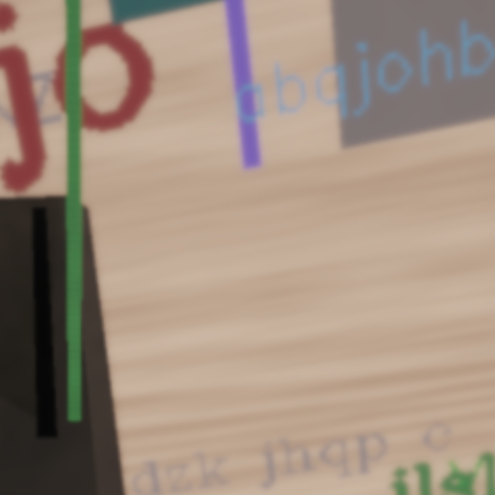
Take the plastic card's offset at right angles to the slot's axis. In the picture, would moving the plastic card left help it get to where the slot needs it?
Yes

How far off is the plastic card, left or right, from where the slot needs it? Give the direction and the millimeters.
3.1 mm right

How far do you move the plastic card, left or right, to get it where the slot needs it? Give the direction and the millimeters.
3.1 mm left

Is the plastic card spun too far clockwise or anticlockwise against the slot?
clockwise

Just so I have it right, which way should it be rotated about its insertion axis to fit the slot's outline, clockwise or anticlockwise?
Anticlockwise

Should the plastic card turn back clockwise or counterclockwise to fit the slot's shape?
counterclockwise
